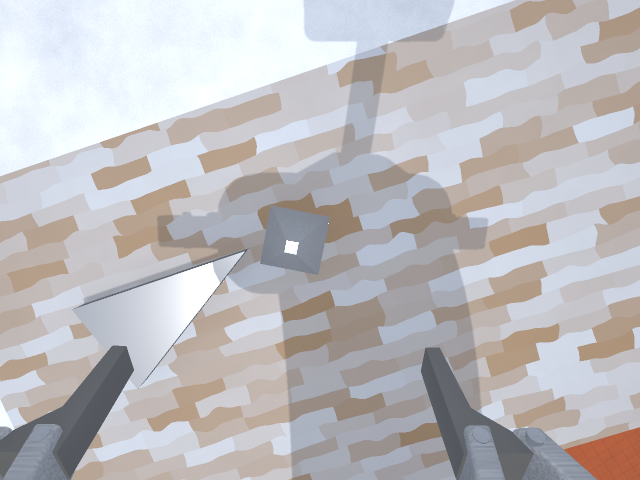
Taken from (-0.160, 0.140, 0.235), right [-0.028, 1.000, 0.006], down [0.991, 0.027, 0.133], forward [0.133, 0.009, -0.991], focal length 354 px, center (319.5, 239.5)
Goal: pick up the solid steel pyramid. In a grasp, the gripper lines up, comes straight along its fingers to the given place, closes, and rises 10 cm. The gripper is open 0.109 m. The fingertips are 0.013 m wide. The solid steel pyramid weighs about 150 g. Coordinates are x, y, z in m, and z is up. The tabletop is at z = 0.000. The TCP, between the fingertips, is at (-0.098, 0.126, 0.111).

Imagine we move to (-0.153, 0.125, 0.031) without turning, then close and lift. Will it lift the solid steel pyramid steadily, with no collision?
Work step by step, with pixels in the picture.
Open fingertips: (197, 204) and (386, 205)
Their height above the table: 0.031 m
Way in: clear.
Between the pads: nothing. They close 0.012 m to the side of it.
Answer: No

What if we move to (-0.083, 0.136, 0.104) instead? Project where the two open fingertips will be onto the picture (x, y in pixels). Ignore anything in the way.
(164, 387) and (440, 388)

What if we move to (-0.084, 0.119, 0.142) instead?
(51, 455) and (428, 456)

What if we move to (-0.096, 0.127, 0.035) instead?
(200, 301) and (386, 303)

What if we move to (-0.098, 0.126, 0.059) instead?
(182, 312) and (393, 313)

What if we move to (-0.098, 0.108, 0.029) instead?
(171, 294) and (352, 295)

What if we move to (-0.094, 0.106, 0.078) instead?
(124, 333) and (359, 335)

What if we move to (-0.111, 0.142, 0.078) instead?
(200, 300) and (437, 302)

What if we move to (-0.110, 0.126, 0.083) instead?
(162, 304) and (406, 306)
